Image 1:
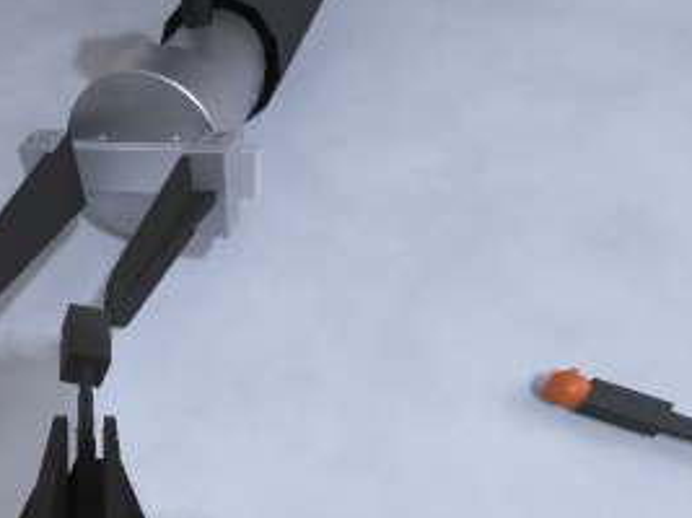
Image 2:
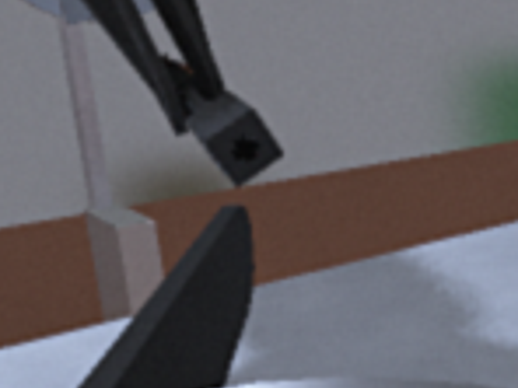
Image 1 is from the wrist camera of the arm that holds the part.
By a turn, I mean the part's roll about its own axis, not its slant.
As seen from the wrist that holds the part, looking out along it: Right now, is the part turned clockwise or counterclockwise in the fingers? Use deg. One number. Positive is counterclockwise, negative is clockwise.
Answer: -16
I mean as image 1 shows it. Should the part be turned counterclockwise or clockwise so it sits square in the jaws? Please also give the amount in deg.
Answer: 16 degrees counterclockwise
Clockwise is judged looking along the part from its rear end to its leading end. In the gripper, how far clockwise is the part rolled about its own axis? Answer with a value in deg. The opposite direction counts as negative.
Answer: +16
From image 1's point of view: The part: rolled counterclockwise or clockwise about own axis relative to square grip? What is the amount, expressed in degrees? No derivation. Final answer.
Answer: 16 degrees clockwise
